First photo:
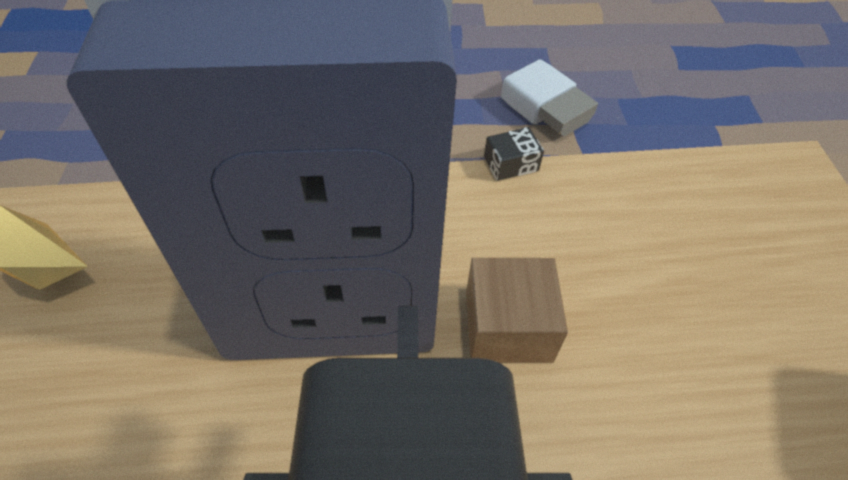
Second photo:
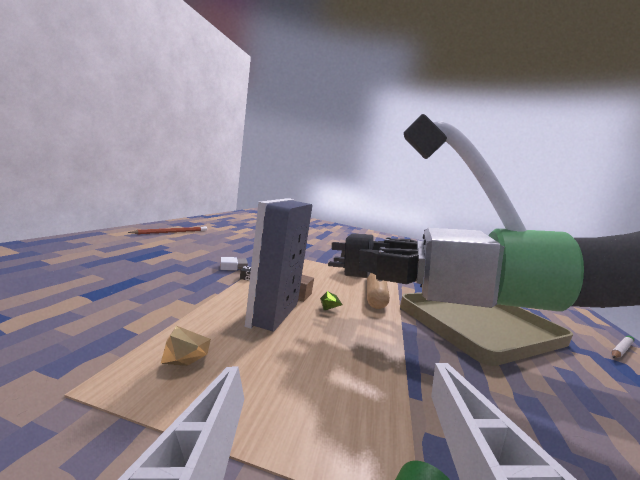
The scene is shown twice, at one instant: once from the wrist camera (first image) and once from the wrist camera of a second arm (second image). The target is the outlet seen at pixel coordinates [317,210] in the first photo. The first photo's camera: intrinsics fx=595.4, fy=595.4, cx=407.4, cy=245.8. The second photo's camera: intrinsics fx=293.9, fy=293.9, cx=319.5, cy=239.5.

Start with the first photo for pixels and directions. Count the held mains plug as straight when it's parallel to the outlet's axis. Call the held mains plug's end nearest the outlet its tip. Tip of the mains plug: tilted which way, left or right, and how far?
3.2° to the right

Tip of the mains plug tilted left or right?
Right

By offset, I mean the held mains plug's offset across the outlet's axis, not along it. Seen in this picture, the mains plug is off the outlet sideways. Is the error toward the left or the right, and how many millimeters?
Toward the right, 20.3 mm

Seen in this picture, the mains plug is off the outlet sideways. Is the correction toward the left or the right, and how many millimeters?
Toward the left, 20.3 mm

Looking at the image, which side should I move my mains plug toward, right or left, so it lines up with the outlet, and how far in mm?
Left, 20.3 mm

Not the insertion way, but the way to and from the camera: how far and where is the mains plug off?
3.7 mm too far from the camera

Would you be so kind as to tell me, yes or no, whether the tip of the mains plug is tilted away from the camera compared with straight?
Yes

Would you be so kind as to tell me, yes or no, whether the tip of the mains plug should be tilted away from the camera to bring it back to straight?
No
